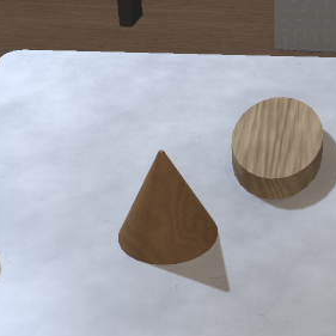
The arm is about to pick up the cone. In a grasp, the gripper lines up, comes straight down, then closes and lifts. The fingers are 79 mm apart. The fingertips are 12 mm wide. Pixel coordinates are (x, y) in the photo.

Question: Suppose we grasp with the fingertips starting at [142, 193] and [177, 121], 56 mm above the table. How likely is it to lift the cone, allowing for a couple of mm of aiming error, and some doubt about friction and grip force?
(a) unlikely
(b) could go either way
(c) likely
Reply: b
